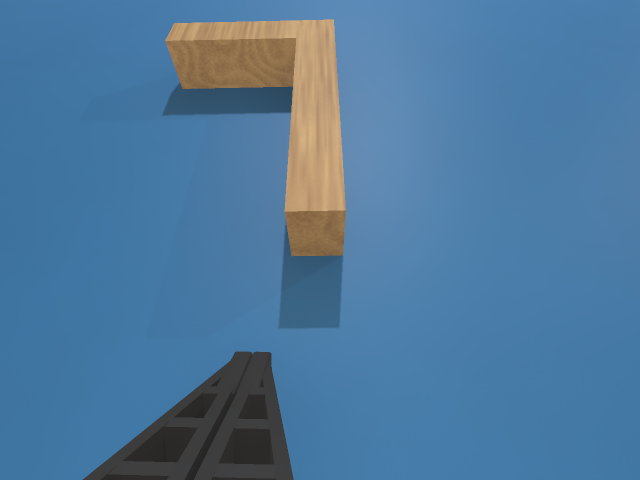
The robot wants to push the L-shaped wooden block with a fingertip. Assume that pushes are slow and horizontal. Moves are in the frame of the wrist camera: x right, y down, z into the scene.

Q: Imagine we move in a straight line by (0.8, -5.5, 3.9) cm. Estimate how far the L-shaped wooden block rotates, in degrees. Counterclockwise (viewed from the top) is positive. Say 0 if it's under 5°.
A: 0
